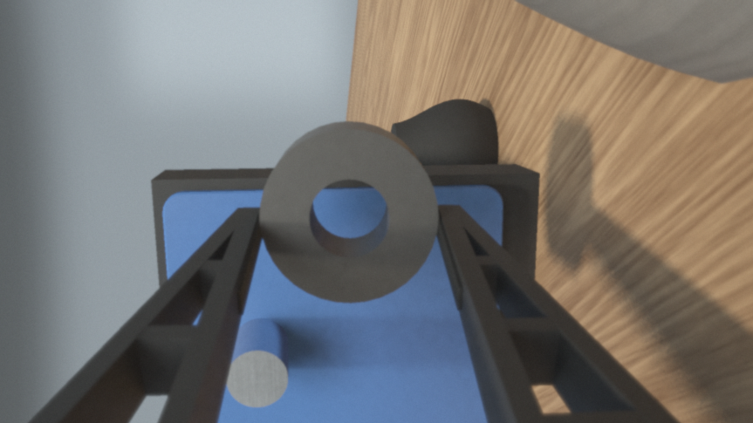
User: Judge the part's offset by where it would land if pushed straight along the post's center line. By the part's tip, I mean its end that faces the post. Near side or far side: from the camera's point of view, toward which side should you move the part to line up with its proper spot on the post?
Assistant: Far side

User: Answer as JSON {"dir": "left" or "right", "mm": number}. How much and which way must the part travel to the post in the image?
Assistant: {"dir": "left", "mm": 22.1}

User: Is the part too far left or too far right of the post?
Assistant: right

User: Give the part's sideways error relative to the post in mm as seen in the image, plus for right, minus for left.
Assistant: +22.1 mm

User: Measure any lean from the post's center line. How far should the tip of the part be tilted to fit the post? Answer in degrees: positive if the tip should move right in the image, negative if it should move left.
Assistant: -5°

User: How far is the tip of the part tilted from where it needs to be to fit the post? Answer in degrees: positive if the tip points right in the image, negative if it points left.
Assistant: +5°

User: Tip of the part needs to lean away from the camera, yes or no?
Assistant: Yes
